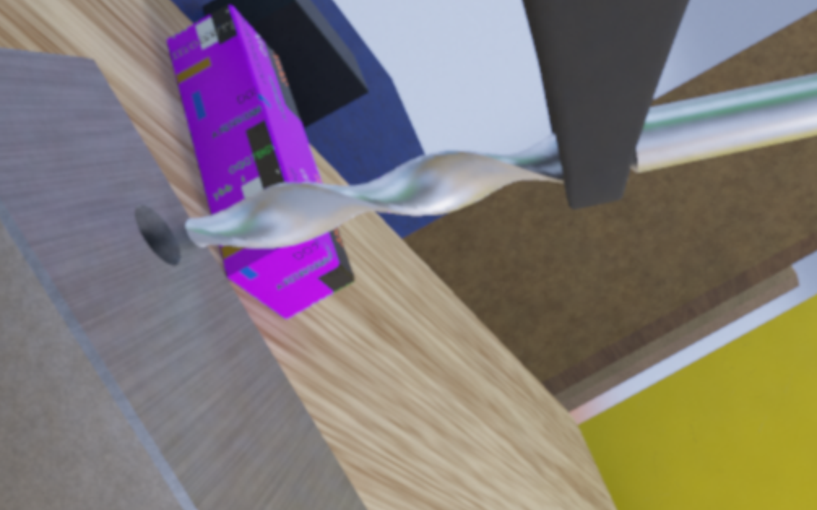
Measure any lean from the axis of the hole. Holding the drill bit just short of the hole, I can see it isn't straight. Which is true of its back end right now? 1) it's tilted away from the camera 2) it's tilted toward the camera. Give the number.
1
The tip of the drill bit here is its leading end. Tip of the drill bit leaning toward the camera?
Yes
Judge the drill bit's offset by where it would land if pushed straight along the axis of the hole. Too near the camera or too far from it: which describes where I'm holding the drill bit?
Too far from it.
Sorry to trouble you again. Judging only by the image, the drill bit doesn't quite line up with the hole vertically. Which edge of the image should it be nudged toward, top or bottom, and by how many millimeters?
Top, 1.8 mm
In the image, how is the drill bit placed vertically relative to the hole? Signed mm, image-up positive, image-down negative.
-1.8 mm
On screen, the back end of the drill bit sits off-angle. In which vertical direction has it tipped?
Down
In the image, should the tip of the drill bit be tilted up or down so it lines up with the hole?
down
